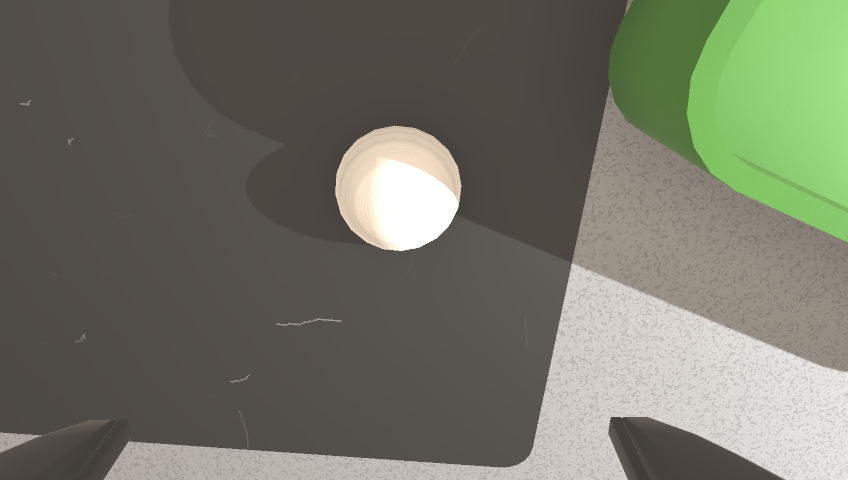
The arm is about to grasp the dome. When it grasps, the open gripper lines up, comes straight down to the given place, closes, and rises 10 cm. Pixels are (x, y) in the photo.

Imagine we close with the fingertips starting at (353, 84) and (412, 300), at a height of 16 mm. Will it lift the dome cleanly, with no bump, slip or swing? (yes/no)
no
